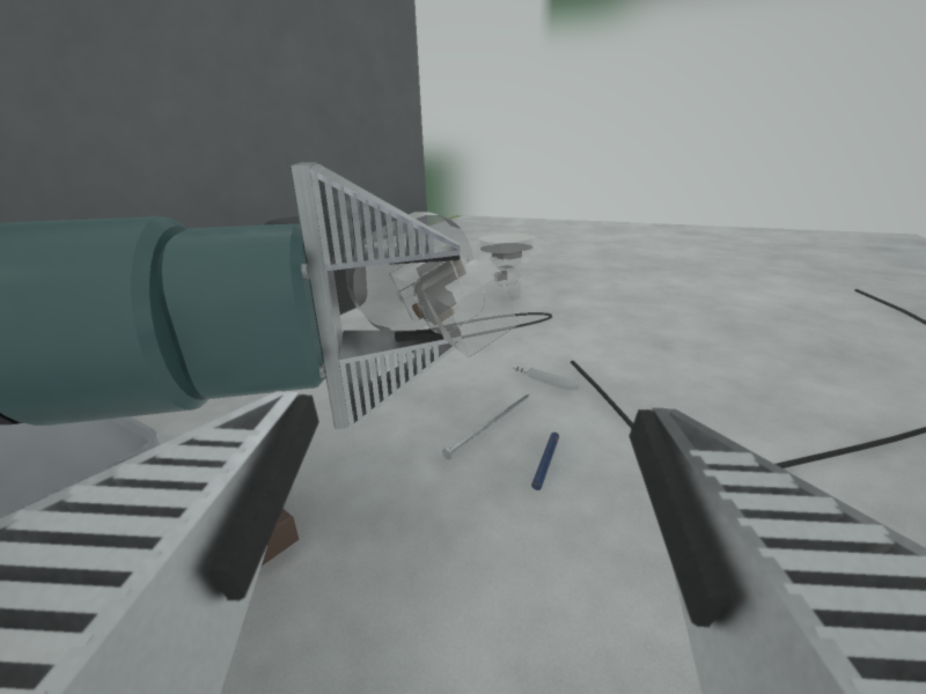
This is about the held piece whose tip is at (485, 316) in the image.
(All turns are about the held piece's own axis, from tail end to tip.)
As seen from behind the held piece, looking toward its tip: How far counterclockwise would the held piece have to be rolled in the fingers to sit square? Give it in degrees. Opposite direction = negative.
+21

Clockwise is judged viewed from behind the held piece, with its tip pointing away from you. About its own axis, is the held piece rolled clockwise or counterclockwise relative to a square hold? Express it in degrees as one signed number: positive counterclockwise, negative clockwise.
-21

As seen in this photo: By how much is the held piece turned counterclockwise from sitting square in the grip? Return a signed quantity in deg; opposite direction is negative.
+21

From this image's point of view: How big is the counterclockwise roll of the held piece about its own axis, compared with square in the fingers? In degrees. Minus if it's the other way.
+21
